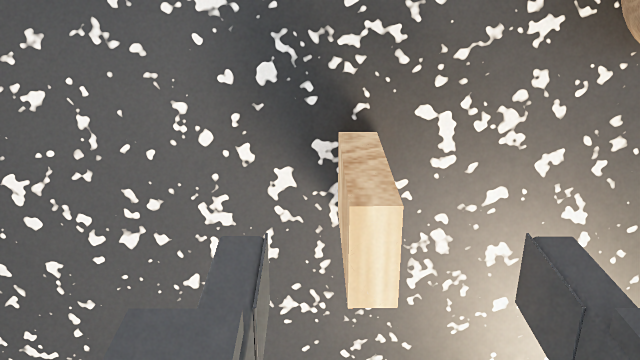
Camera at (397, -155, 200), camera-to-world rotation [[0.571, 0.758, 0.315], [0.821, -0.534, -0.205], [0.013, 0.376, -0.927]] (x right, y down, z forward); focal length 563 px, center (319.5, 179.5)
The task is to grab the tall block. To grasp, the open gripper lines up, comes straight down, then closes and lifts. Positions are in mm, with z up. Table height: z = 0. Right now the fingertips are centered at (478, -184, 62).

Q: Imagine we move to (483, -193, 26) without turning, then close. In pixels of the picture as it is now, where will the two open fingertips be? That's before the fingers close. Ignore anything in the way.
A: (261, 236) and (465, 236)

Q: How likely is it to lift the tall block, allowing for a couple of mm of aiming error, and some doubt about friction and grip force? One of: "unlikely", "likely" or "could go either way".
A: likely
